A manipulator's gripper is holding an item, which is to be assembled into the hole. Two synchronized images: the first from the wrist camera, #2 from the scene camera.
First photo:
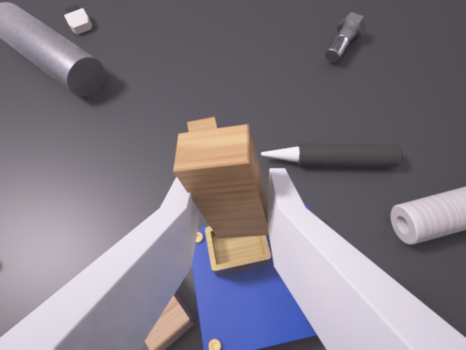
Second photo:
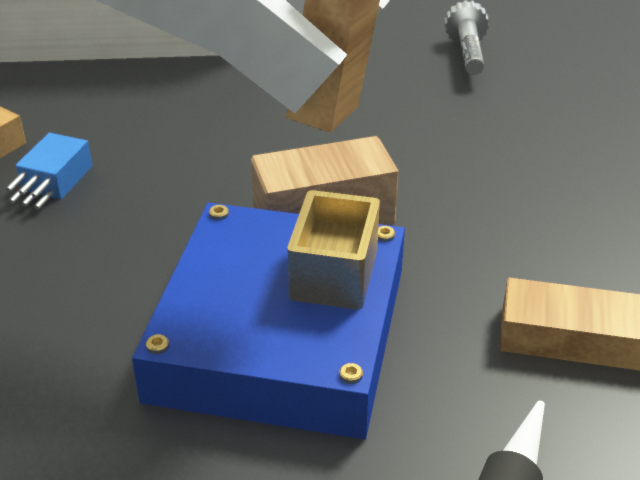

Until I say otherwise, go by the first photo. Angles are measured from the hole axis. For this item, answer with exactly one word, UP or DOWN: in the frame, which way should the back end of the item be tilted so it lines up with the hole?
DOWN
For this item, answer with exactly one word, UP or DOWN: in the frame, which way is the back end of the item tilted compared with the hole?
UP
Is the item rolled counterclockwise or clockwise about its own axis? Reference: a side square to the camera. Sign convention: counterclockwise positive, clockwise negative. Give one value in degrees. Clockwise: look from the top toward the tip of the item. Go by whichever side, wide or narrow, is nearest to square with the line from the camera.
-21
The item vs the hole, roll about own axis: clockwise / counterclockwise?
clockwise
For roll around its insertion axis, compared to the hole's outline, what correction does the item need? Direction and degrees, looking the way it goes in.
Counterclockwise 12°
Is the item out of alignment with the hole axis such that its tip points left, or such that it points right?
right
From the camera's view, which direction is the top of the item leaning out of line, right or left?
Left
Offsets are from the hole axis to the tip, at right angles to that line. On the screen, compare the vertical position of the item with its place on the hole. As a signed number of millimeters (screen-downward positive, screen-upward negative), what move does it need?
-2.4 mm
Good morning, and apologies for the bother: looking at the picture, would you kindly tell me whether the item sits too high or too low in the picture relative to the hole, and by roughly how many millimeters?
Too low, by 2.4 mm
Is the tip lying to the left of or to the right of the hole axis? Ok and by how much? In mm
right, 3.7 mm
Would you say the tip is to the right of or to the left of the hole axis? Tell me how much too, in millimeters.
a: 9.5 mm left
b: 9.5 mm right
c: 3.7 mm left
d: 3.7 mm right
d
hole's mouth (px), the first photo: [237, 242]
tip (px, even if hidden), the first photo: [244, 221]
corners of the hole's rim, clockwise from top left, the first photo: [210, 231], [257, 221], [265, 254], [216, 265]
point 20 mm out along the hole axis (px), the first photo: [236, 230]
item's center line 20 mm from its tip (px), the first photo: [232, 195]
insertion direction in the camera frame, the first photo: [0.04, 0.46, 0.89]
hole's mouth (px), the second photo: [334, 223]
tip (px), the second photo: [322, 113]
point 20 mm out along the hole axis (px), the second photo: [335, 165]
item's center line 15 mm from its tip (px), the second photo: [332, 59]
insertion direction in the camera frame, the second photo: [0.00, 0.77, 0.64]
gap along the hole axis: 38.0 mm
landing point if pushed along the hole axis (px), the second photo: [322, 228]
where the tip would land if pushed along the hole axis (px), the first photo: [244, 247]
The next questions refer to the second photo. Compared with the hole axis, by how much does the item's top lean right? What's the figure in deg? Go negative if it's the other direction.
9
